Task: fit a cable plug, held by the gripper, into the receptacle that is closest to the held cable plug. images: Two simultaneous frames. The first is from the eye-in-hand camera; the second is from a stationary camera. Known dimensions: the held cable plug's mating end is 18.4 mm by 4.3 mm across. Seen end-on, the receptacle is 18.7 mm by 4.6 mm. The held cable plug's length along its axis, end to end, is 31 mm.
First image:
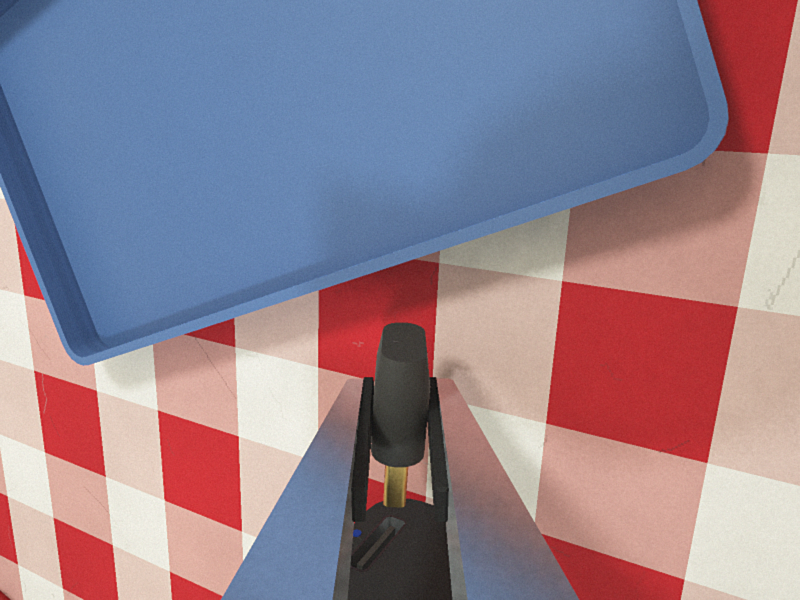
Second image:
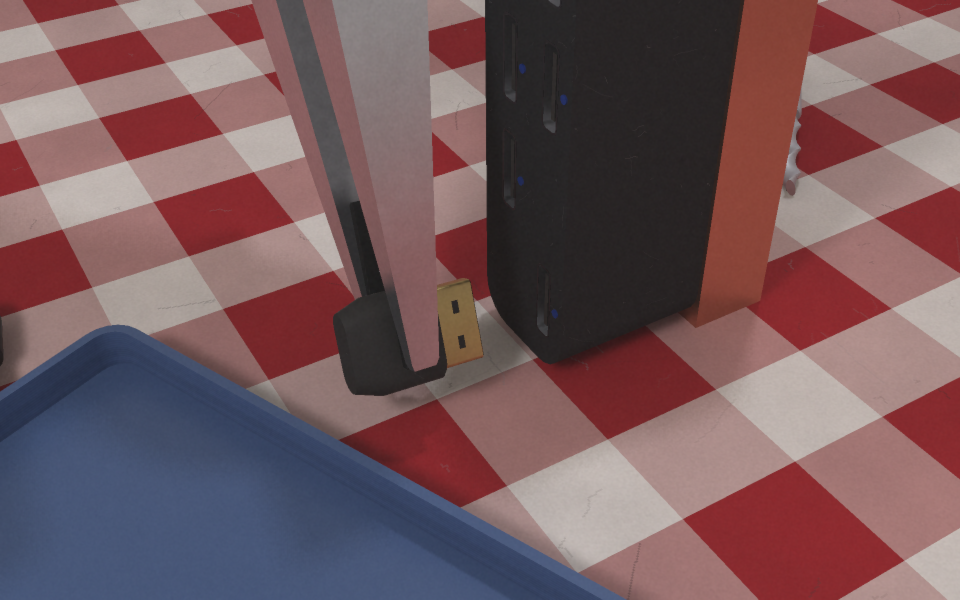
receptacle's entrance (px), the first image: (377, 541)
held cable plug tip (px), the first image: (394, 478)
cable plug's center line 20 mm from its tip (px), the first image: (400, 392)
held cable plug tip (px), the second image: (473, 317)
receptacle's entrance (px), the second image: (543, 301)
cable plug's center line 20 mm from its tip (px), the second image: (392, 340)
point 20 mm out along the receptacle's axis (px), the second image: (467, 330)
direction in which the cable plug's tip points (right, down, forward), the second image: [0.89, -0.25, 0.39]
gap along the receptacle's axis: 16.4 mm
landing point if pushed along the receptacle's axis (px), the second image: (535, 294)
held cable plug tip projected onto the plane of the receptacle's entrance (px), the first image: (391, 546)

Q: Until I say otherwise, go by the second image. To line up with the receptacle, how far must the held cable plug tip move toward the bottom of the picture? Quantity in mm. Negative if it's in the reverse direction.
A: 2.2

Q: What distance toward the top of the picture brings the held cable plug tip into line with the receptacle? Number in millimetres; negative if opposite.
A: -2.2

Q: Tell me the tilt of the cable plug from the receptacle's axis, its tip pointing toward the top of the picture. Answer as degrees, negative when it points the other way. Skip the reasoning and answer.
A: -4.5

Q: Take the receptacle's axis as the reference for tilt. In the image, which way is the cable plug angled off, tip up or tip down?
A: Tip down

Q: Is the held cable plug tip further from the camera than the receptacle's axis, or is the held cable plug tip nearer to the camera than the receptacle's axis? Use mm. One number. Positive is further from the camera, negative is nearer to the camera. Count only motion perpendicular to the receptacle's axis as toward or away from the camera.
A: 2.6

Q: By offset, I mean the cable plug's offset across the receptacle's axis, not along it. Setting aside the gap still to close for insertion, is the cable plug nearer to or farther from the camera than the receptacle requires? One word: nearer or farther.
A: farther

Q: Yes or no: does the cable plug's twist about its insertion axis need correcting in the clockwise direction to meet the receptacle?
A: Yes

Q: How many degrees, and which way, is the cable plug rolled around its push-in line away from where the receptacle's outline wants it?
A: 27.1° counterclockwise.
